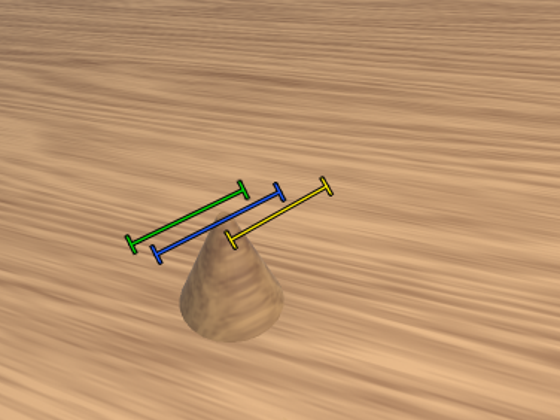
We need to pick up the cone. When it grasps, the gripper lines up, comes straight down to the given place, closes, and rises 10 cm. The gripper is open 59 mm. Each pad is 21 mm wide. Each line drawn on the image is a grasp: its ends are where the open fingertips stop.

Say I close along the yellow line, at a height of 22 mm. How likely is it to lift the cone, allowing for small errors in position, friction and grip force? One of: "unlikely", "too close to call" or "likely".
unlikely
